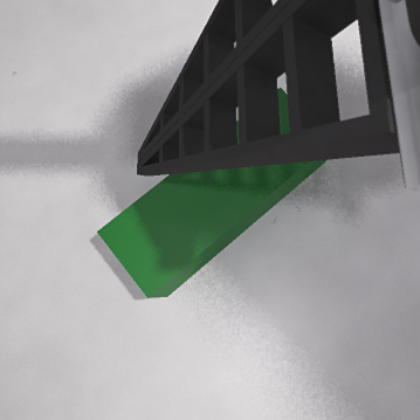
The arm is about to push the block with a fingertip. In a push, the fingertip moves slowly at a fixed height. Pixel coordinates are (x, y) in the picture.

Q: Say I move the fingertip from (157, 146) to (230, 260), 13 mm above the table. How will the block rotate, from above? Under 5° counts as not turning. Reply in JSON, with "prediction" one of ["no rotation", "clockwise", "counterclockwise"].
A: {"prediction": "counterclockwise"}
